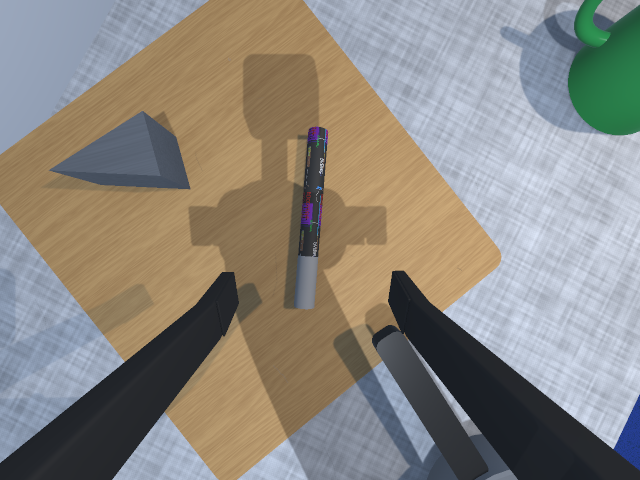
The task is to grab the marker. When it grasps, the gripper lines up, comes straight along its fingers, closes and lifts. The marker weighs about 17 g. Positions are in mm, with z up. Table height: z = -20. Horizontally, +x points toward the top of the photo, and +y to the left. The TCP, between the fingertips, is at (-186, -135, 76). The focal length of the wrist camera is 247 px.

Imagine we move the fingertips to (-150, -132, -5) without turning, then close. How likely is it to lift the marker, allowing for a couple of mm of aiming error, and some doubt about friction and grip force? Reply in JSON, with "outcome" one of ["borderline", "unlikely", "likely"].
{"outcome": "borderline"}

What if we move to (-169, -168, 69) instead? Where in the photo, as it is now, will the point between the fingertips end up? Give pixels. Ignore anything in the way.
(384, 249)

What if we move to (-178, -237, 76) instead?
(541, 269)

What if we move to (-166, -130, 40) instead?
(304, 241)

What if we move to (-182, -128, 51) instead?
(301, 273)
